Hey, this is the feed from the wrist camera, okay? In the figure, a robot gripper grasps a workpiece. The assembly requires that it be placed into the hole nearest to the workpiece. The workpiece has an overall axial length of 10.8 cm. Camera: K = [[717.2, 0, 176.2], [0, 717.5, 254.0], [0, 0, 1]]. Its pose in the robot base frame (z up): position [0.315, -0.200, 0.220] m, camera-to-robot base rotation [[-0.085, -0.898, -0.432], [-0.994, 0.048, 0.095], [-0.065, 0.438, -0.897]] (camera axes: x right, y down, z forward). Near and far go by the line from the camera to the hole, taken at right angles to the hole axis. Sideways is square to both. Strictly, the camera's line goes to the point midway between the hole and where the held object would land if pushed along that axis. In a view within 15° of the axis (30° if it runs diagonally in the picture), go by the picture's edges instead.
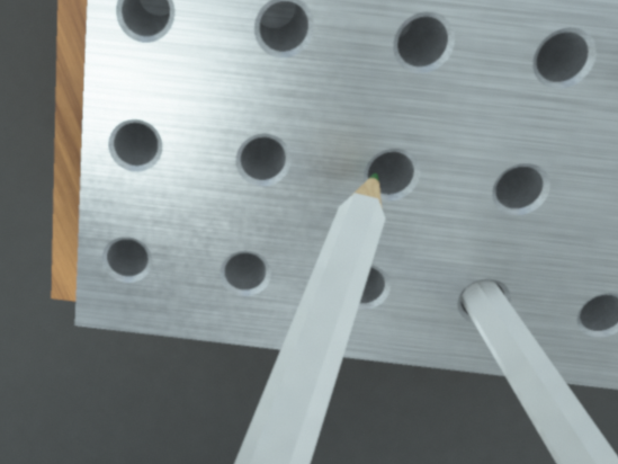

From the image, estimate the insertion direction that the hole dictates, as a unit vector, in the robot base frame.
[0.00, 0.00, -1.00]

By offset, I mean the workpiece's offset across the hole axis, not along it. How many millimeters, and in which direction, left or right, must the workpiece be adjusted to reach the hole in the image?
3.1 mm, right

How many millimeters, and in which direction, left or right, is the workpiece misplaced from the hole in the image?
3.1 mm, left

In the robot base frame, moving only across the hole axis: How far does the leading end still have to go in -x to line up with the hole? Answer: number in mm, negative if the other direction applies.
1.4

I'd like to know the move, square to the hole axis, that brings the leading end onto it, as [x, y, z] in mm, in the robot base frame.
[-1.4, -4.3, 0.0]

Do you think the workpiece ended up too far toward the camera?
Yes

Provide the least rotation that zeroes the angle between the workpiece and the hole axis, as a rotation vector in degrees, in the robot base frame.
[19, 9, 0]
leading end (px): (375, 175)
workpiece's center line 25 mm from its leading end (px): (353, 235)
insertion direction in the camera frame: [0.06, -0.44, 0.90]
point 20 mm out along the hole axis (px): (411, 208)
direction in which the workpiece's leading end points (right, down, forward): [0.38, -0.56, 0.73]
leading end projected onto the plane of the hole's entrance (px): (372, 170)
